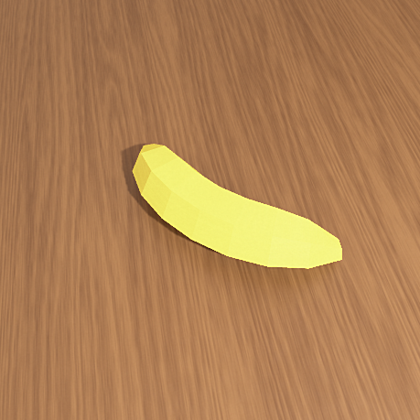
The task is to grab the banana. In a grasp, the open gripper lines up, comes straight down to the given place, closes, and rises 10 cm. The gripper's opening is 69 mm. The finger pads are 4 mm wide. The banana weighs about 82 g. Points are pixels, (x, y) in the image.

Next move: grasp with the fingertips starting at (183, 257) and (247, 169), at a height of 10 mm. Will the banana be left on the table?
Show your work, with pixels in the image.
Way in: clear.
The fingers overlap it by 21 mm from their tips.
Width at the pads: 36 mm
Once gripped, the pads press on it about 5° from head-on.
Weight: about 82 g
Center of mass: (217, 210), 6 mm horizontally from the middle of where it's gripped
The pads can hold that.
Answer: No
